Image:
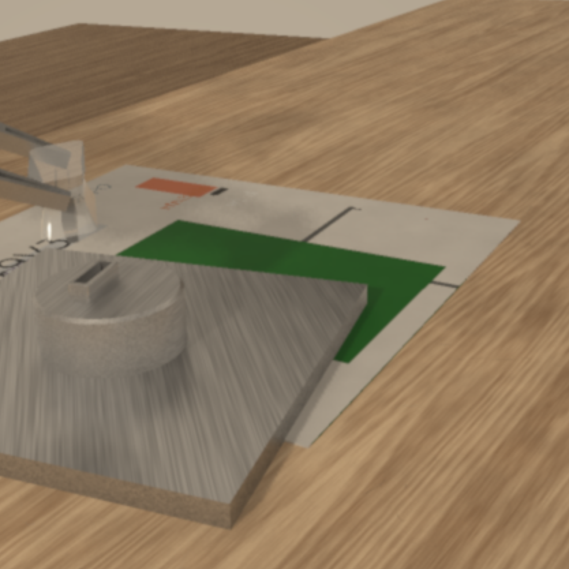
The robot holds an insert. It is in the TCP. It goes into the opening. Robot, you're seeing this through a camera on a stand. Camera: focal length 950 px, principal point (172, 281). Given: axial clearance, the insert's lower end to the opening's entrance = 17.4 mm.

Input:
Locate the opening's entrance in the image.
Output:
(93, 271)
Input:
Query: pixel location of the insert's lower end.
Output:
(73, 233)
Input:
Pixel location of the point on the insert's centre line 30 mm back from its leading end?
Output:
(57, 164)
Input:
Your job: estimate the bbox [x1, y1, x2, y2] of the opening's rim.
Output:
[73, 260, 112, 283]
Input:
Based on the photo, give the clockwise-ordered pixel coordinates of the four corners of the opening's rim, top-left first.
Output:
(73, 281), (100, 260), (112, 262), (85, 283)
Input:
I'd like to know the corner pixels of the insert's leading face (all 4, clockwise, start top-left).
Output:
(68, 225), (77, 223), (78, 241), (68, 243)
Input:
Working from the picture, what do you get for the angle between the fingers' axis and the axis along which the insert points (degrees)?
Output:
60°
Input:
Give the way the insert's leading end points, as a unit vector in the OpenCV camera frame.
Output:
[0.16, 0.87, 0.47]
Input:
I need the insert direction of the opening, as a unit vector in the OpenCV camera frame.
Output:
[0.07, 0.91, 0.40]
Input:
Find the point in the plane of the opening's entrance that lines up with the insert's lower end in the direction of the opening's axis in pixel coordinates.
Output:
(77, 273)
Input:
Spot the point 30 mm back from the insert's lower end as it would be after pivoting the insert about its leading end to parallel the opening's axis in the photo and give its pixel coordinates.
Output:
(64, 161)
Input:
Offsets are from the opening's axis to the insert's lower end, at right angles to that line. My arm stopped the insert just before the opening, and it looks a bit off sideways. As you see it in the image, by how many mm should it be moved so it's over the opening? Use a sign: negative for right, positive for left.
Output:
-6 mm
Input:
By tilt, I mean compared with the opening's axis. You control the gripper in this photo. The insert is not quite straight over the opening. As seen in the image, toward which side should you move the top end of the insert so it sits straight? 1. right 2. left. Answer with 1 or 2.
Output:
1
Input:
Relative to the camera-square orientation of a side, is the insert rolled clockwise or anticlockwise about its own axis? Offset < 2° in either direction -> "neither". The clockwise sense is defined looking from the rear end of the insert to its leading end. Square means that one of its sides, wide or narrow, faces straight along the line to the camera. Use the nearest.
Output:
clockwise
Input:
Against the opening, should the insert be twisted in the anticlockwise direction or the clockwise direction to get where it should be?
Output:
clockwise
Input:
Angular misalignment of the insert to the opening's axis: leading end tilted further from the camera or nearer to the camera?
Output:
further
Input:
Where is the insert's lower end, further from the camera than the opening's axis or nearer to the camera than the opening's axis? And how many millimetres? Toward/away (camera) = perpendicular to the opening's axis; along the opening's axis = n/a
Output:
0 mm
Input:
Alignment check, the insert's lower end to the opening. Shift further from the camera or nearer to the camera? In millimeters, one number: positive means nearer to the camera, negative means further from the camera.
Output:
0
